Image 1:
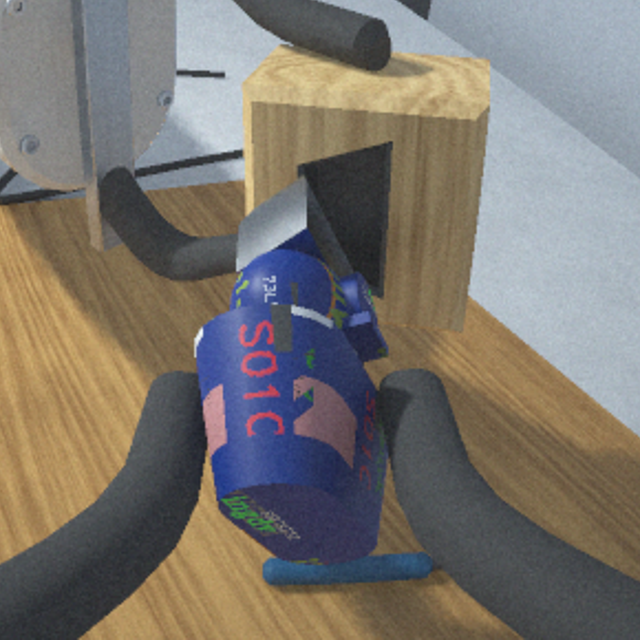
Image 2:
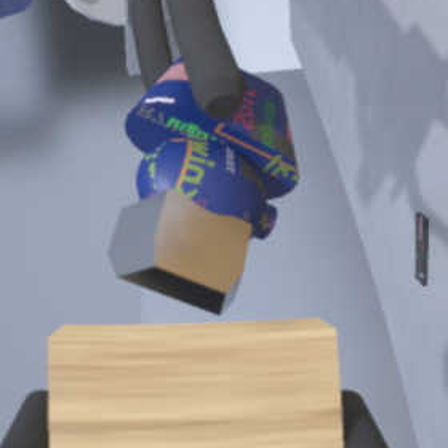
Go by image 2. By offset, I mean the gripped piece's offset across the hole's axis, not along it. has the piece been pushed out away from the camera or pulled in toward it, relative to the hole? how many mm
pulled in toward the camera, 5.4 mm
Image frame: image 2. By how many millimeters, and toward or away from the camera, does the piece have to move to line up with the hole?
5.4 mm away from the camera.
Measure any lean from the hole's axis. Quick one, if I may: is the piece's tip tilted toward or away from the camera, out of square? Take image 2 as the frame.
Toward
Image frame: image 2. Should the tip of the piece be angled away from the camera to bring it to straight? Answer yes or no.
yes
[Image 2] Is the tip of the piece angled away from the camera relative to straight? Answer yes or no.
no
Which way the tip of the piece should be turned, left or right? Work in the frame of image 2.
It should be turned to the right.
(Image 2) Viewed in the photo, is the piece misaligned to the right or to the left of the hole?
Left
